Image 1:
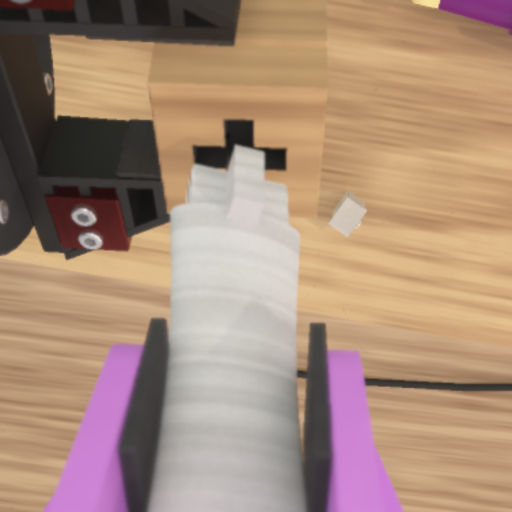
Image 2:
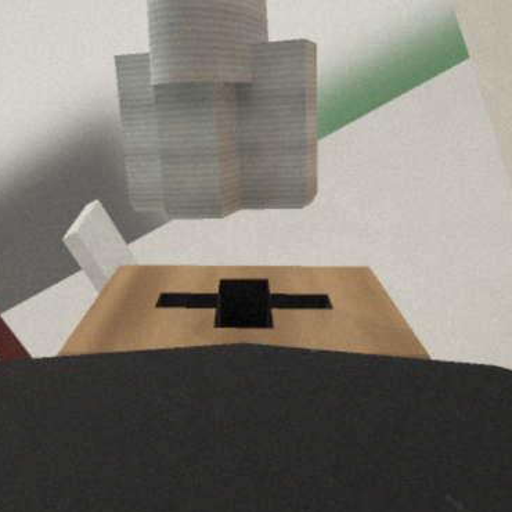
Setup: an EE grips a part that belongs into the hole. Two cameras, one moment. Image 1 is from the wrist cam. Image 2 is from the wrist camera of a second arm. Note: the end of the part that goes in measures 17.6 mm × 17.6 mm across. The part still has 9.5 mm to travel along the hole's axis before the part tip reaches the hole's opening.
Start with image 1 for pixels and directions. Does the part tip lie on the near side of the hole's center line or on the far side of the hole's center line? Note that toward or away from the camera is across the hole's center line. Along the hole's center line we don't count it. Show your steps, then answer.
Image 1: leading end at (237, 185), hole at (239, 158)
Image 2: leading end at (223, 206), hole at (243, 300)
Let g be the gap along the axis, d the offset away from image 1's camera, and s the offset to the right in image 1
s ≈ -0.1 mm
In image 1 it looks 4.7 mm out along the axis: 0.66 g + 0.75 d = 4.7
In image 2 it looks 9.1 mm out along the axis: 0.96 g - 0.02 d + 0.28 s = 9.1
Solving: g = 9.5 mm, d = -2.1 mm
Final answer: near side

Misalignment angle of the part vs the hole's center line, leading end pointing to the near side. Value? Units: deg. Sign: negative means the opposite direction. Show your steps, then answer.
If it were straight, the part would be seen about 43° from end-on
It's seen about 40° from end-on
Its rear end leans 43 - 40 = 3° to the near side, so its leading end points to the far side
Final answer: -3

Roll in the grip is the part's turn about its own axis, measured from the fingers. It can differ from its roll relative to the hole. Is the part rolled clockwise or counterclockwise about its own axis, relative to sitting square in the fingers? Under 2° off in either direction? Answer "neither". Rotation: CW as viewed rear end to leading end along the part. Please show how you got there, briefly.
Across its leading end, its midline runs from (192, 175) to (280, 194)
Square in the fingers, that would run from (191, 185) to (282, 185)
So it's rolled about 16° clockwise
Final answer: clockwise

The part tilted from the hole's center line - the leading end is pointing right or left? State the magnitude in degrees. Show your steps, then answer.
Leading end at (237, 185)
50 mm back along its center line: (232, 415)
If it were straight, that would be at (219, 424)
The difference has a component of 12.0 px right
At about 6.82 px/mm, that's 12.0 / 6.82 = 1.8 mm
Its rear end leans asin(1.8 / 50) = 2° that way, so its leading end points left
Final answer: 2° left

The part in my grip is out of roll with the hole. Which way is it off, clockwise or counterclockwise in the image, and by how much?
Clockwise, by 16°.
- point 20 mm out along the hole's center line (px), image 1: (234, 235)
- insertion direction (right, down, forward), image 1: [0.02, -0.85, 0.52]
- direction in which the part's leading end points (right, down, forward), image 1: [-0.02, -0.82, 0.57]
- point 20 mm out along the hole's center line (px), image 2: (245, 88)
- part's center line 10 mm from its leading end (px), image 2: (217, 94)
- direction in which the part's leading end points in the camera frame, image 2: [0.05, 0.92, 0.39]
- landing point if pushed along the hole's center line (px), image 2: (224, 300)
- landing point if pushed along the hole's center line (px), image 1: (239, 149)
